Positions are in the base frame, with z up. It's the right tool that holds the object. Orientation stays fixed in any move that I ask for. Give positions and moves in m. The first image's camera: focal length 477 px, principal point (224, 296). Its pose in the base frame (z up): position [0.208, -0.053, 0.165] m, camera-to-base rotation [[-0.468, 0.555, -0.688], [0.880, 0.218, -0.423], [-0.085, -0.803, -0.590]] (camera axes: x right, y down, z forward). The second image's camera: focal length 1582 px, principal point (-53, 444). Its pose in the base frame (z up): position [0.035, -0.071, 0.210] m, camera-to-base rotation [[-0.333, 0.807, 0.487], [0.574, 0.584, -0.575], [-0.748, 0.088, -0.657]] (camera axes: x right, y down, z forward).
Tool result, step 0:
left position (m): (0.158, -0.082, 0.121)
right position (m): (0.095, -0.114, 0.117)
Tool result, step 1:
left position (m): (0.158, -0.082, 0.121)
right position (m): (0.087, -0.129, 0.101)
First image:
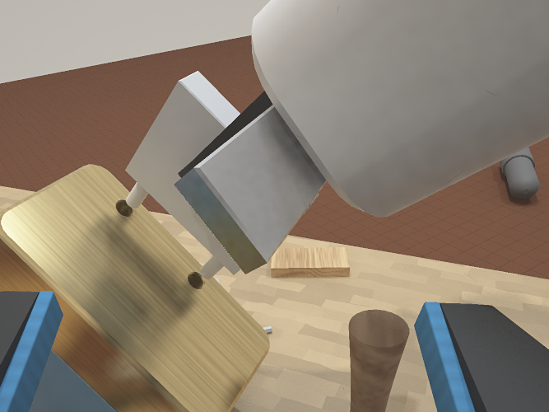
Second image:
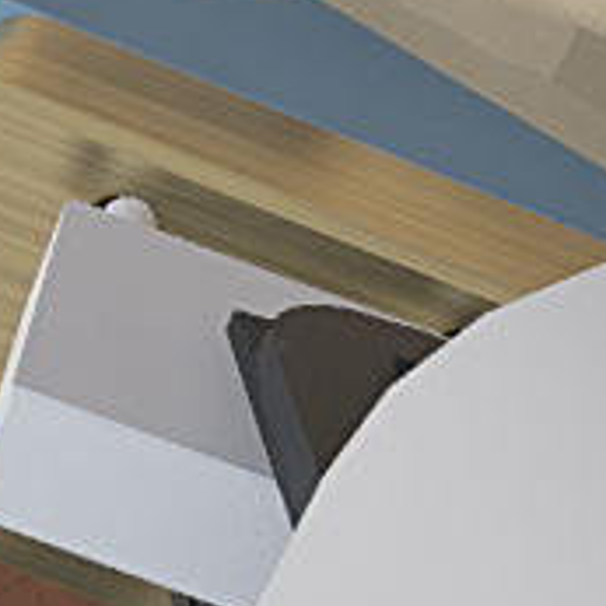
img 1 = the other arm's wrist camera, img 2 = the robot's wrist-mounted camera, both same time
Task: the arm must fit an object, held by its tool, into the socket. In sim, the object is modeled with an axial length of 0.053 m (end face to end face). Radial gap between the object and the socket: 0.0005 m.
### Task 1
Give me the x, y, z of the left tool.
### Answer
(0.158, -0.082, 0.121)
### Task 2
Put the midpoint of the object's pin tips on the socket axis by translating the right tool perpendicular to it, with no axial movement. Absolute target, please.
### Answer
(0.089, -0.129, 0.101)
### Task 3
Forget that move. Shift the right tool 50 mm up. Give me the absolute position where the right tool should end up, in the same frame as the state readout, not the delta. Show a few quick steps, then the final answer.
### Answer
Now at (0.087, -0.129, 0.101)
Move by (0.000, 0.000, 0.050)
x: 0.087 + 0.000 = 0.087
y: -0.129 + 0.000 = -0.129
z: 0.101 + 0.050 = 0.151
So: (0.087, -0.129, 0.151)
